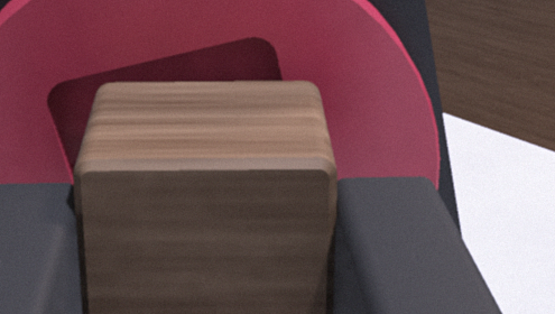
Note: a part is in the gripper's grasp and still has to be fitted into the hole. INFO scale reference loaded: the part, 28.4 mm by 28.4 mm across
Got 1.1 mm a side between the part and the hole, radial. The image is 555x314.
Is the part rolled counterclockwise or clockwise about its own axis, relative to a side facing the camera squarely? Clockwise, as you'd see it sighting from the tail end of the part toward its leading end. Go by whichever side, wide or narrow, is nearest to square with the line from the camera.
counterclockwise
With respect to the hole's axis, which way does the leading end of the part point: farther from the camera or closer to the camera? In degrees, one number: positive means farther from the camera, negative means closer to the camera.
3
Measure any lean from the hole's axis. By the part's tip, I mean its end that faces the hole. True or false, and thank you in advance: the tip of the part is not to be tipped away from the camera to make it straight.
True
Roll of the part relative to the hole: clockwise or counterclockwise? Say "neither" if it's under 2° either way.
clockwise
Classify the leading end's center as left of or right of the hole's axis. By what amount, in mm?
right, 3.1 mm
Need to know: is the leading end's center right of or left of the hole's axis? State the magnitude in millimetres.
right, 3.1 mm
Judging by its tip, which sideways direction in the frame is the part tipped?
Right
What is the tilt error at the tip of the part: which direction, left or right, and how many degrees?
Right, 4°
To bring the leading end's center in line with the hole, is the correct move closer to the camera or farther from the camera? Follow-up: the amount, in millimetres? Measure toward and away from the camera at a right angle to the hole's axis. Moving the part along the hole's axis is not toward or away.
closer, 1.0 mm
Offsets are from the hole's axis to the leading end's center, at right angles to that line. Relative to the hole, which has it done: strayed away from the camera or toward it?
away
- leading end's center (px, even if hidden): (209, 179)
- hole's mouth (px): (183, 161)
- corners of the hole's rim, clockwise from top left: (40, 86), (272, 31), (316, 230), (103, 278)
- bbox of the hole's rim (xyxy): [40, 31, 316, 278]
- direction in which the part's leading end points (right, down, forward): [0.01, -0.36, 0.93]
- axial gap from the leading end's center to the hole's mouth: 3.8 mm
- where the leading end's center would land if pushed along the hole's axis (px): (207, 165)
